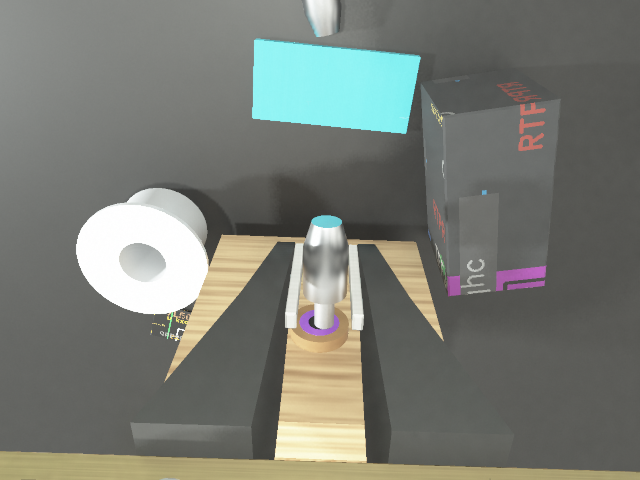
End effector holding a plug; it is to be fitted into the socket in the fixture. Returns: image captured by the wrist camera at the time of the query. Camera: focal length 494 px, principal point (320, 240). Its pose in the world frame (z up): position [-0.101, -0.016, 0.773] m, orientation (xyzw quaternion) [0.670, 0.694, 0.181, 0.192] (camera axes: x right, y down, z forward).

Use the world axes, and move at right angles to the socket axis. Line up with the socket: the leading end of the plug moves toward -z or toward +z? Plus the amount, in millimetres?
1.7 mm -z

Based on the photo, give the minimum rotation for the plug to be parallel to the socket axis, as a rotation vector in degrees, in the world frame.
[0, 4, -1]

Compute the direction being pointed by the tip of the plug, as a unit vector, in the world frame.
[1.00, 0.01, 0.07]

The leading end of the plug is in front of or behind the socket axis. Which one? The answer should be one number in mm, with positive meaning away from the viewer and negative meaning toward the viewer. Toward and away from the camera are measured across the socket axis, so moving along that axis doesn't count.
-1.7

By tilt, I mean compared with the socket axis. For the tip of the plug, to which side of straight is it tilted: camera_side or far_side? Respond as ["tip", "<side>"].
["tip", "camera_side"]

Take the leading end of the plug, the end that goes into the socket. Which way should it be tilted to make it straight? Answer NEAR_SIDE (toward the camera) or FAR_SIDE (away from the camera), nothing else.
FAR_SIDE
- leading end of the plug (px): (324, 325)
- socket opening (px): (319, 322)
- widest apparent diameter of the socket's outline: 22 px
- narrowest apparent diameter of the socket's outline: 14 px
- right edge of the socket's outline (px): (330, 322)
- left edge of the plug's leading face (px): (317, 325)
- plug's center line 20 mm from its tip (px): (325, 263)
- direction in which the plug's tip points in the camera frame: [-0.02, 0.89, 0.45]
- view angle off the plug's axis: 54°
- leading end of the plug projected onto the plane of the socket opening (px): (324, 326)
